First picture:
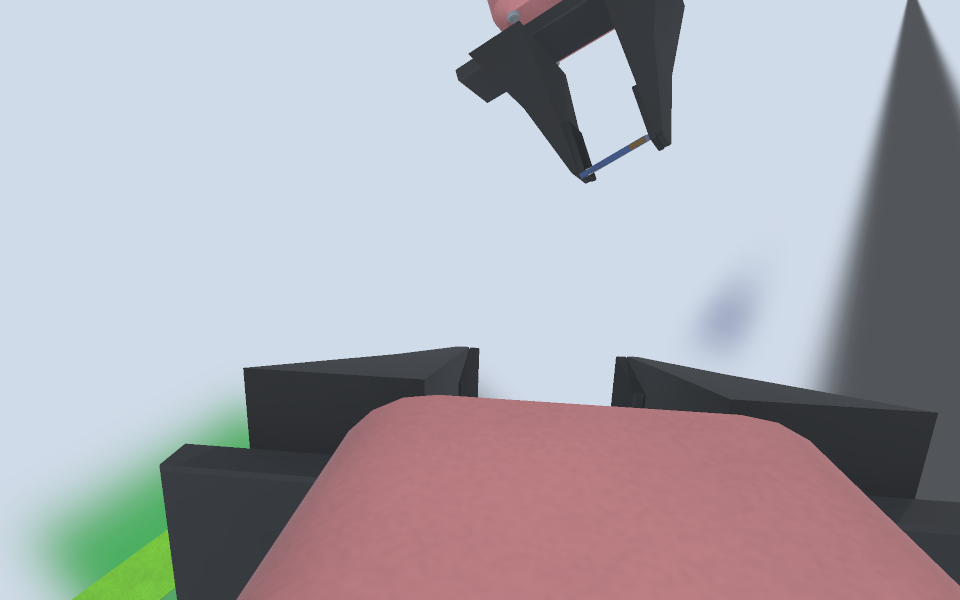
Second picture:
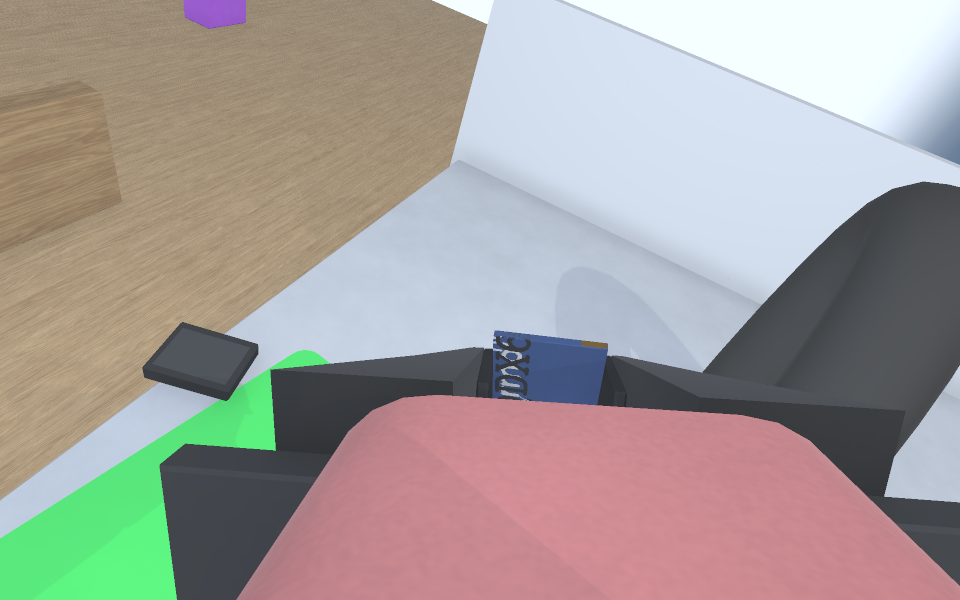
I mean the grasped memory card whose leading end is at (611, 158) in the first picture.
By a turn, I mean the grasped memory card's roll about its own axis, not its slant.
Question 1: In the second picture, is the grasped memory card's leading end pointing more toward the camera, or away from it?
away
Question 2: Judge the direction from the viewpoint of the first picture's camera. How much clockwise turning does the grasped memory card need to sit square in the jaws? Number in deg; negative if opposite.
5.1
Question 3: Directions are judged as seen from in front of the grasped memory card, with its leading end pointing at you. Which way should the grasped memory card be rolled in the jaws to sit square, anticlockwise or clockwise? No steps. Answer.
clockwise
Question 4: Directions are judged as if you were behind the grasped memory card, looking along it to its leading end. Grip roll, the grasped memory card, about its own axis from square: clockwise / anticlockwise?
clockwise
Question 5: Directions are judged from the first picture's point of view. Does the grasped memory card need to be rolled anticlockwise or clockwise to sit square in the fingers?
clockwise
